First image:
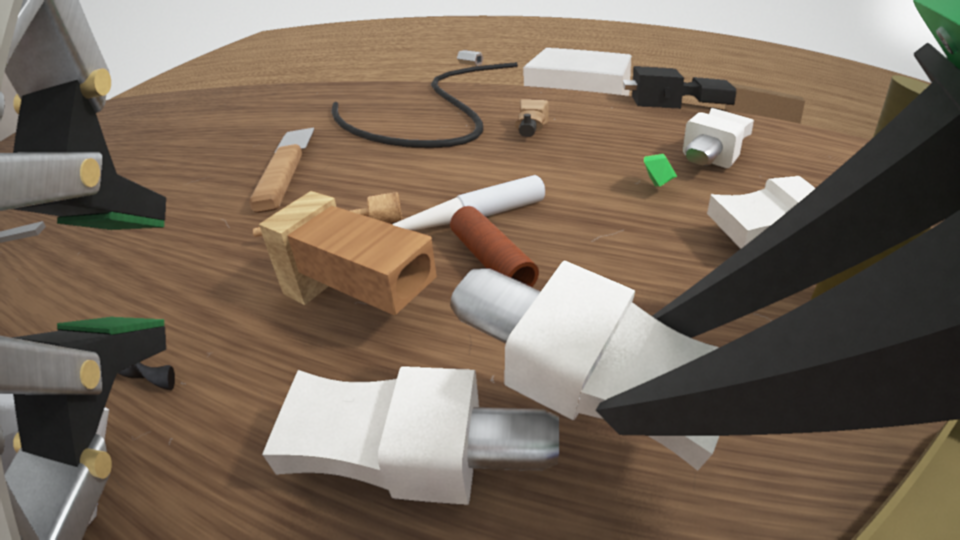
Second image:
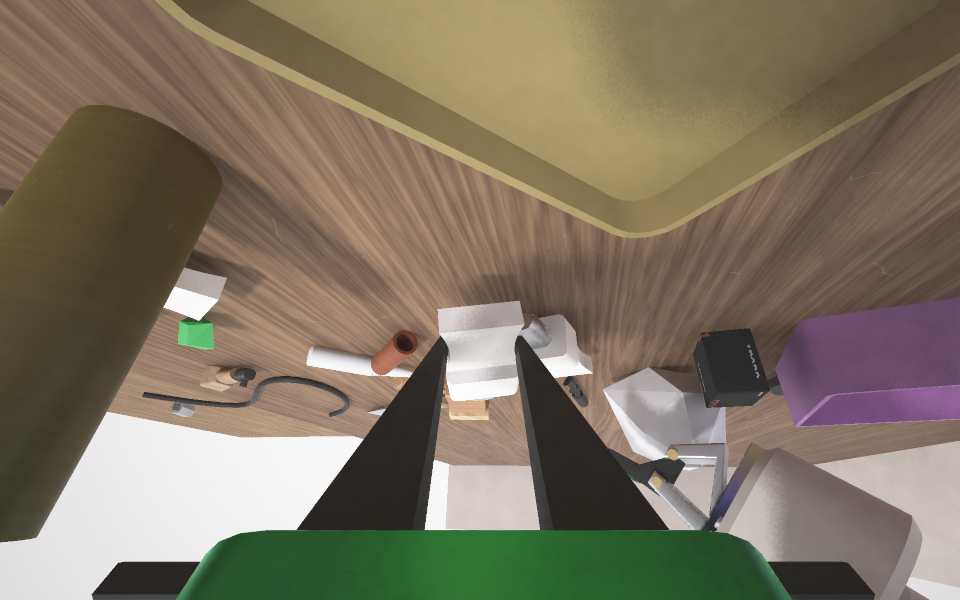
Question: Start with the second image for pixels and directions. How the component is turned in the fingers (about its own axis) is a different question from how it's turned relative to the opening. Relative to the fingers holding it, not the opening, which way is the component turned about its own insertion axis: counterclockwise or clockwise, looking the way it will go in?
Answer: Counterclockwise

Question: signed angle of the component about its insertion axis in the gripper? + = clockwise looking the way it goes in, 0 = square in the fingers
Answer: -7°

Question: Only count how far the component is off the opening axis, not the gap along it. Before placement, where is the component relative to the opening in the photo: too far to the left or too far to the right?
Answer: It's too far to the right.

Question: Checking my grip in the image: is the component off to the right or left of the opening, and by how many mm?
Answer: Right, 10.4 mm

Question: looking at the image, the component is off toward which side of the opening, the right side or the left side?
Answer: the right side

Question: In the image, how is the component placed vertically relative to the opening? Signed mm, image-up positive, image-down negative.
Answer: -13.4 mm

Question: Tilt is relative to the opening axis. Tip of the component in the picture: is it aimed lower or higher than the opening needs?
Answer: lower

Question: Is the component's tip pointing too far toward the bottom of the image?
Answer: Yes

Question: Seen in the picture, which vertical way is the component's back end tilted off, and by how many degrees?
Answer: Up, 6°

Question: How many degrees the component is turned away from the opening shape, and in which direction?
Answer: 8° counterclockwise

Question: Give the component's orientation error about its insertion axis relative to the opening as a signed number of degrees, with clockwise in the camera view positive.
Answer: -8°
